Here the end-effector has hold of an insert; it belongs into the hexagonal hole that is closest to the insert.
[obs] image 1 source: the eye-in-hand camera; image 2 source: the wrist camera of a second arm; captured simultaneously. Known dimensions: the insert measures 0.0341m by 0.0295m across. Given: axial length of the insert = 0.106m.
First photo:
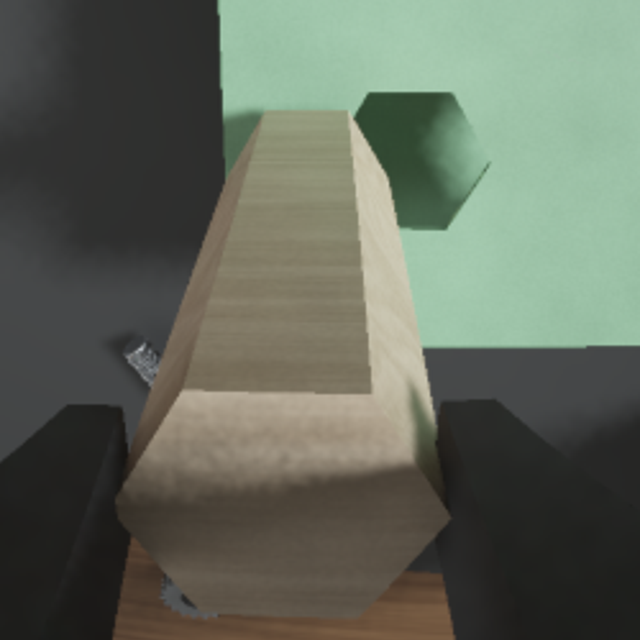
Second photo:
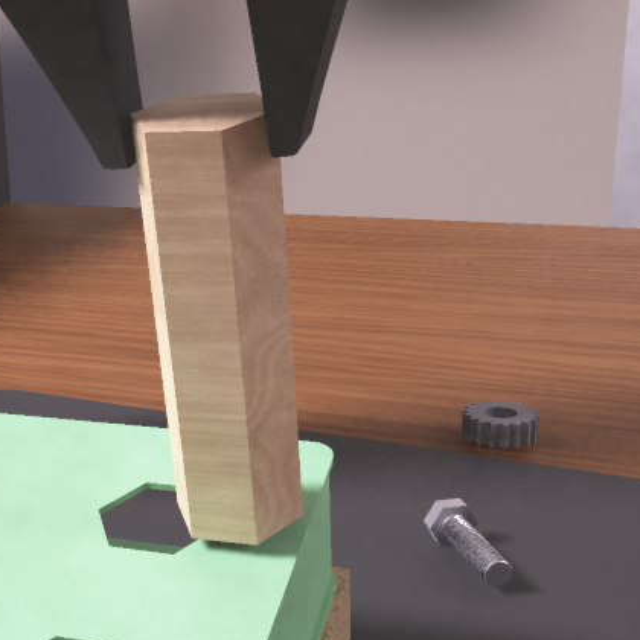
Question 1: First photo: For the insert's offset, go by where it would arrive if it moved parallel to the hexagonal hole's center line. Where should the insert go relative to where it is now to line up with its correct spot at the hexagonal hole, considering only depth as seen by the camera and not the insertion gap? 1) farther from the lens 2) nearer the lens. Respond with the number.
2

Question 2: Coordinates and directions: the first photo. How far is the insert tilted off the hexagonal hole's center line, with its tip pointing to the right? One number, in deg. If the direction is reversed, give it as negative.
-1.2

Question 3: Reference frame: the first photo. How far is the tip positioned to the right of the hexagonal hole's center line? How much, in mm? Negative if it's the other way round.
-21.8

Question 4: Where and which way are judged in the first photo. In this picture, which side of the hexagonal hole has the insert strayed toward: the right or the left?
It has strayed toward the left.
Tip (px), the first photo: x=307, y=178
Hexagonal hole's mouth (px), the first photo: x=409, y=162
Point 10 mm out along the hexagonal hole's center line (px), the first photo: x=412, y=177
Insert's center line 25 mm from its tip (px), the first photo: x=303, y=220
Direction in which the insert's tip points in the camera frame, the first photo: [0.08, -0.34, 0.94]
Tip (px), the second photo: x=239, y=508
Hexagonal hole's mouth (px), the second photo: x=159, y=516
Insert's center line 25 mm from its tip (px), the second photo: x=231, y=426
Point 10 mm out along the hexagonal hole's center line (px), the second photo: x=156, y=485
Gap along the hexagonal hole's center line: 3.7 mm
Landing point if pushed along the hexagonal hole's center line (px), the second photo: x=240, y=520
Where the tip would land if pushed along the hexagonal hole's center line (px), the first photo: x=307, y=173

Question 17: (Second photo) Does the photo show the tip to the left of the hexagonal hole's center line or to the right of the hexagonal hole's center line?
Right

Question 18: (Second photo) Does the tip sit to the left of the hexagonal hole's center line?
No
